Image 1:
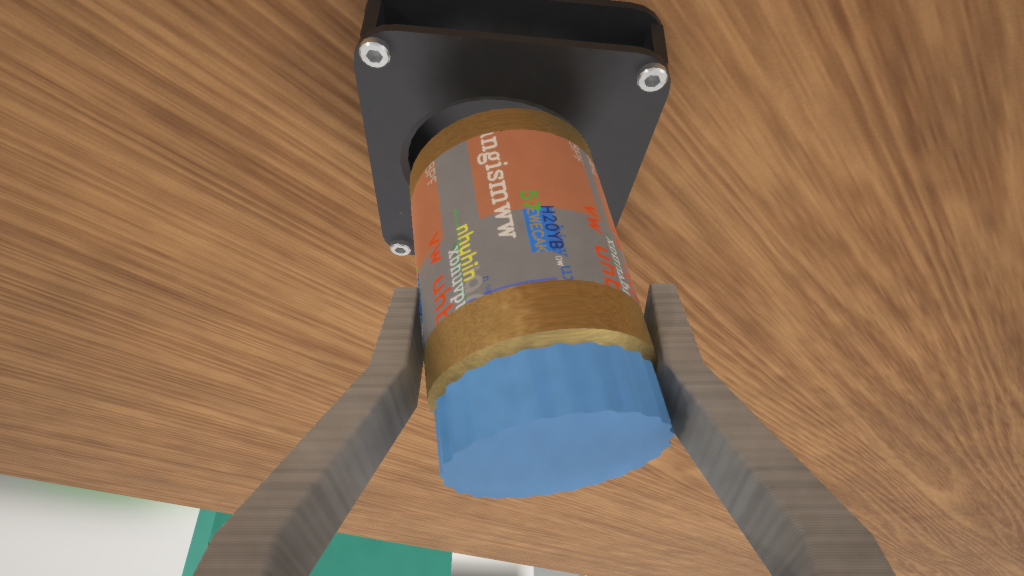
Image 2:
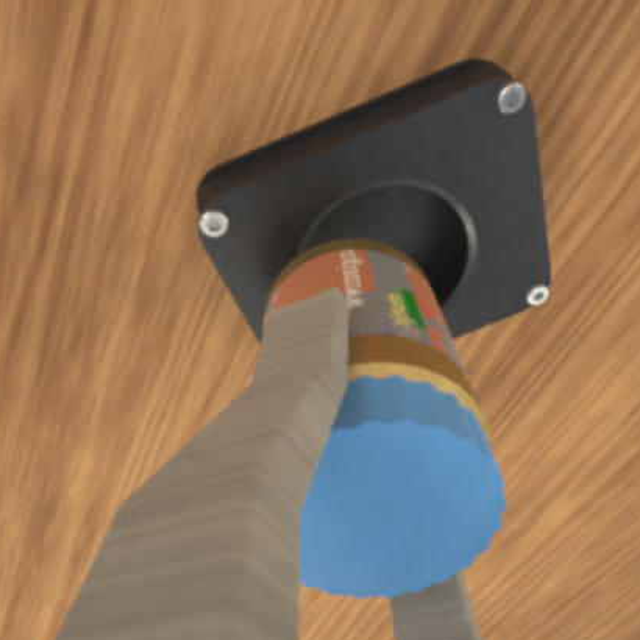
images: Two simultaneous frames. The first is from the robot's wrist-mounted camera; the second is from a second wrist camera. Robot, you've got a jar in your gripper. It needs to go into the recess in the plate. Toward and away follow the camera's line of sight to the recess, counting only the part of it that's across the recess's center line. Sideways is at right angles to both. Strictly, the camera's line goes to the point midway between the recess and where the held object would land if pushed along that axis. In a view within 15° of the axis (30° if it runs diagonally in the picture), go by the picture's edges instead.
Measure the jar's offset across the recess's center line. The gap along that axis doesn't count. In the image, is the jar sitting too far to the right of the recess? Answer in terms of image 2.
No
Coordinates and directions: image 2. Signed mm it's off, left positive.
14.1 mm
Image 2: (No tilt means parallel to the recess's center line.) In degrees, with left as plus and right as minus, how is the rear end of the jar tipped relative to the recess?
+4.7°
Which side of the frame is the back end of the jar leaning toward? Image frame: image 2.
Left
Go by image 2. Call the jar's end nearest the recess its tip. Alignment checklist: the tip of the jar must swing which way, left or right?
left
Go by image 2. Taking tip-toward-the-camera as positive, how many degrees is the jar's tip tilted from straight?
-10.4 degrees
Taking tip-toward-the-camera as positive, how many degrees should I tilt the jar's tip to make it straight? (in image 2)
10.4 degrees
